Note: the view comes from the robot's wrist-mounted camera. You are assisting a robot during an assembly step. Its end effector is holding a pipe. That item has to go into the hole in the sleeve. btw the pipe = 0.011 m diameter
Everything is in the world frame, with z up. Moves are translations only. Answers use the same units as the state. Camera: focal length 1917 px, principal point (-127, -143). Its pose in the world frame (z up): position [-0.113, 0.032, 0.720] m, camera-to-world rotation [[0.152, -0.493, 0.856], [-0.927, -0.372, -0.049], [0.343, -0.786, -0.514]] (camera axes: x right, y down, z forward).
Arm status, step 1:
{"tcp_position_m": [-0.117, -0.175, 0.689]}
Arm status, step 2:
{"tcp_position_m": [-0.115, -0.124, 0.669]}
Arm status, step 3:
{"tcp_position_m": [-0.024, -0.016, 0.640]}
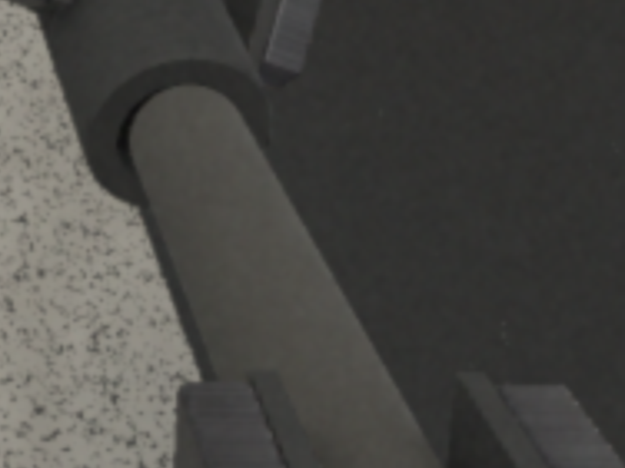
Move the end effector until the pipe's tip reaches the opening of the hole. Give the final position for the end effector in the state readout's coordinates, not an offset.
[-0.021, -0.016, 0.638]
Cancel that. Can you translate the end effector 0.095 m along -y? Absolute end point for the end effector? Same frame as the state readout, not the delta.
[-0.024, -0.111, 0.640]
